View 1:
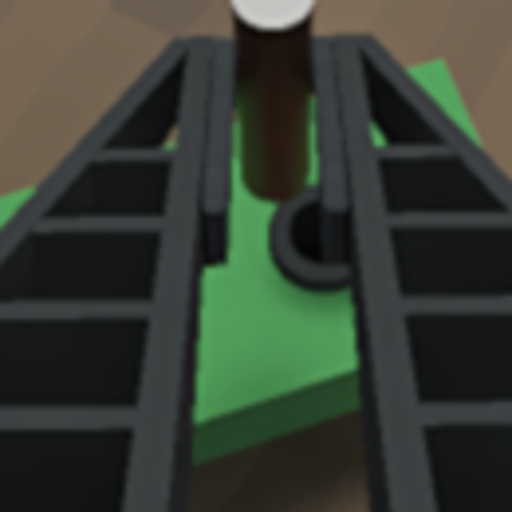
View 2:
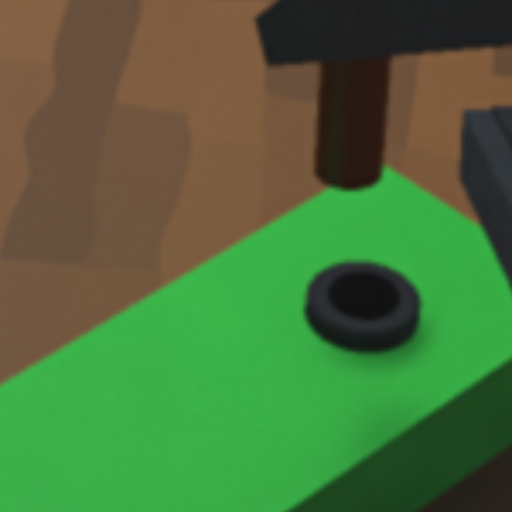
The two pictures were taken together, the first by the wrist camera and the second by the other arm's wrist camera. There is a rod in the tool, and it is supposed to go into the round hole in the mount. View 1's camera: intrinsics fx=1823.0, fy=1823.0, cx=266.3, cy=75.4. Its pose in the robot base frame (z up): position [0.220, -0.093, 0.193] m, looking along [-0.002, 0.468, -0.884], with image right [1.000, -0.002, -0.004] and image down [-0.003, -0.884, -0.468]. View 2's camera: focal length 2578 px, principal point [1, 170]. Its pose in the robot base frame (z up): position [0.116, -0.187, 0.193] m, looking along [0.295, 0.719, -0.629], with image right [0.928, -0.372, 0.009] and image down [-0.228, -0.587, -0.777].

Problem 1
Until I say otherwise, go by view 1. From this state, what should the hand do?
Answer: Swing the rod's rear end 4.1° towards the camera, pivoting on its tip. Move the rod 5 mm right and 3 mm away from the camera. Then guide it straight in.
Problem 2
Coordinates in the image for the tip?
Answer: [274, 172]
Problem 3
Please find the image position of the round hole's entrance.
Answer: [323, 231]
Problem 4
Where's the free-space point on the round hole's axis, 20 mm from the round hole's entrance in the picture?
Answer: [328, 148]
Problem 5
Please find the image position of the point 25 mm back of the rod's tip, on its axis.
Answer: [273, 26]
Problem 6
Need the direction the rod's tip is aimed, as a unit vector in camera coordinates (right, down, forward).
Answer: [0.01, 0.53, 0.85]
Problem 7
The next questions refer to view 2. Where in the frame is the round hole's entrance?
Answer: [364, 295]
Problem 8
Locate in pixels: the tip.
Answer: [348, 170]
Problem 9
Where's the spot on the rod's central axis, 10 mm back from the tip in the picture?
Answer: [354, 84]
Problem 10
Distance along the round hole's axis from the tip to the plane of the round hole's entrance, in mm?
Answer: 20 mm
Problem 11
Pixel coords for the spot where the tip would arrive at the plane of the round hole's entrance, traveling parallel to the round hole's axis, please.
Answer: [330, 321]
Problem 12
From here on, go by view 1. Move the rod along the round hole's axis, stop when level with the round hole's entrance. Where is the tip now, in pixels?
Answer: [274, 252]
